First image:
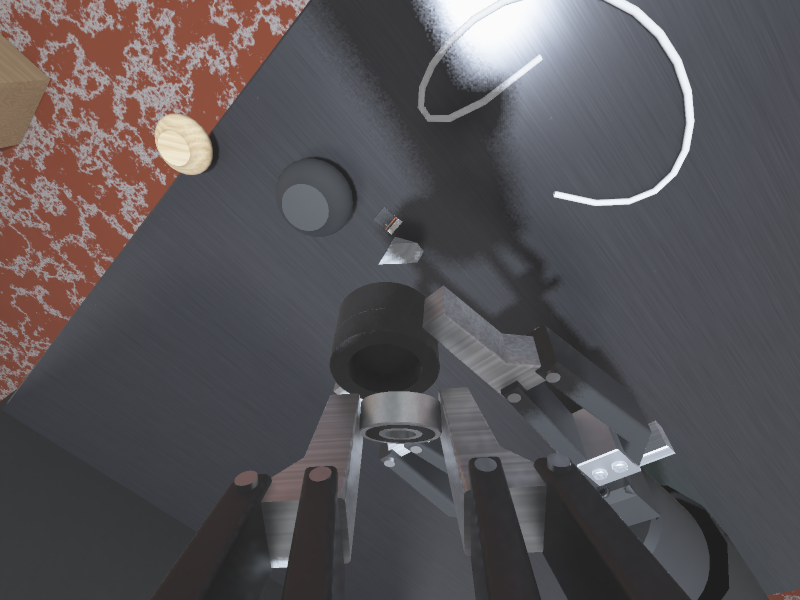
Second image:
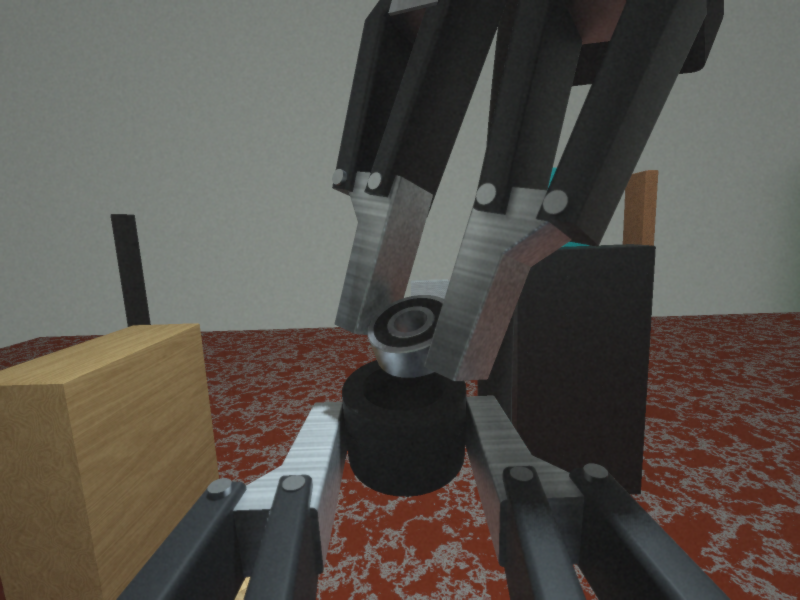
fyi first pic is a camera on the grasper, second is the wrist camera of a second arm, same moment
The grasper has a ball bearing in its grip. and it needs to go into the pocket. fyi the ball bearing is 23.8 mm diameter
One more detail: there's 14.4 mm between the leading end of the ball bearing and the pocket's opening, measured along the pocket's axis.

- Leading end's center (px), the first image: (400, 404)
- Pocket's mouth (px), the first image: (384, 369)
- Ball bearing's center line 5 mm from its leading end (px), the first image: (400, 421)
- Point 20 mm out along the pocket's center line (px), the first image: (382, 423)
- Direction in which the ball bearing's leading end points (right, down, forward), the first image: [0.02, -0.85, 0.53]
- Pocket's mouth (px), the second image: (403, 385)
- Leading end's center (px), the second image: (418, 345)
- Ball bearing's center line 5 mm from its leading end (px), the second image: (413, 331)
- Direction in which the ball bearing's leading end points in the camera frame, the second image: [0.26, 0.80, 0.54]
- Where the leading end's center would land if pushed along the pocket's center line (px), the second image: (419, 390)
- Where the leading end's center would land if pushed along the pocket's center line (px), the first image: (400, 367)

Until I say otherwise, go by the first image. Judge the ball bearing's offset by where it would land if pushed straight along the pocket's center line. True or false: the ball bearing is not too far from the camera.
True

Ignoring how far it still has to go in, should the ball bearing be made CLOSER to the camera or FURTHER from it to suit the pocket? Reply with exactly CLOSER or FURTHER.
FURTHER

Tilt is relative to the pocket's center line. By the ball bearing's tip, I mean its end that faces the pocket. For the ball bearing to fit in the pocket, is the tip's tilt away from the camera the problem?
No

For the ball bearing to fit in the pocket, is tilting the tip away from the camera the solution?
Yes

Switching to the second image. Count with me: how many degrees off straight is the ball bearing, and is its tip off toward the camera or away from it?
12 degrees, away from the camera.

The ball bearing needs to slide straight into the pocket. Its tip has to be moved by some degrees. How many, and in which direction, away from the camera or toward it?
12 degrees, toward the camera.
